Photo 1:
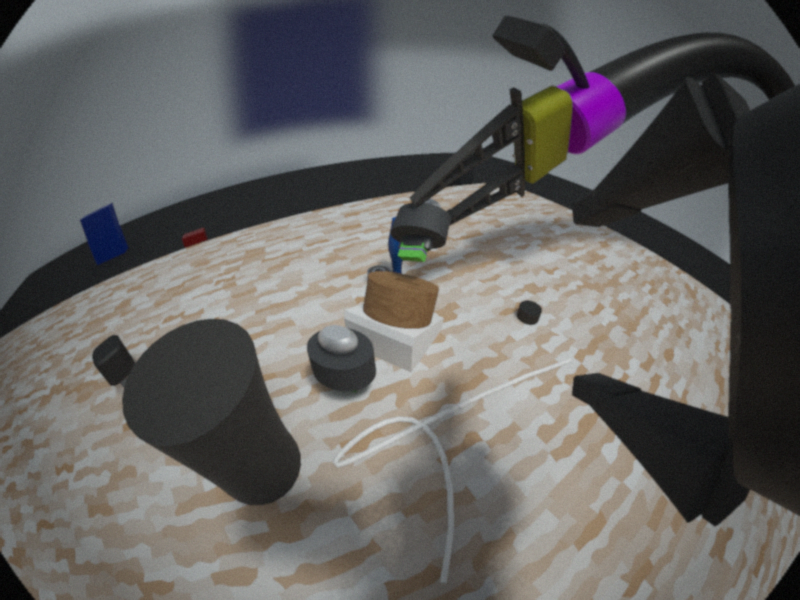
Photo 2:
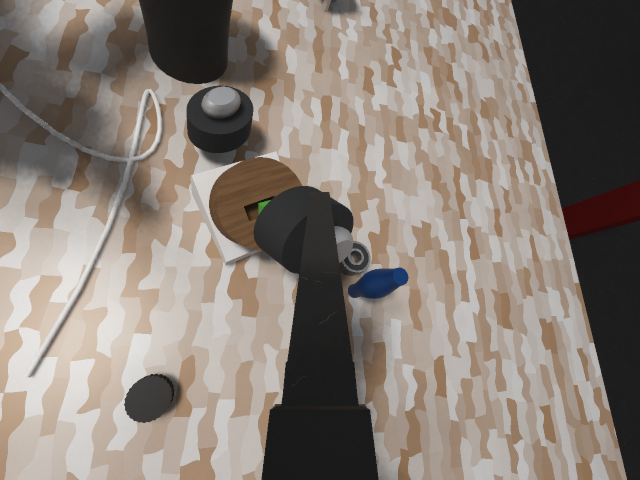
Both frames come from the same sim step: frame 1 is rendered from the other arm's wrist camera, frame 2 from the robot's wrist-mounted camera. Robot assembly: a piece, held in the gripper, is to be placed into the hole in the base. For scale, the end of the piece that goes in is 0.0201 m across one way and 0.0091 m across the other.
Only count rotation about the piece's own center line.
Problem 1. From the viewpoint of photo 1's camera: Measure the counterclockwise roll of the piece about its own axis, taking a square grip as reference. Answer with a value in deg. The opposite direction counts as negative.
8

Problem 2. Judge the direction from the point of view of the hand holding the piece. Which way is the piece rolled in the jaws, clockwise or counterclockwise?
Clockwise

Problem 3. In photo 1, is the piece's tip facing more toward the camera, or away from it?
Toward

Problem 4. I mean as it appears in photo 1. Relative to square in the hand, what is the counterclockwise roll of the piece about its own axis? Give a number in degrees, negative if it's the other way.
8
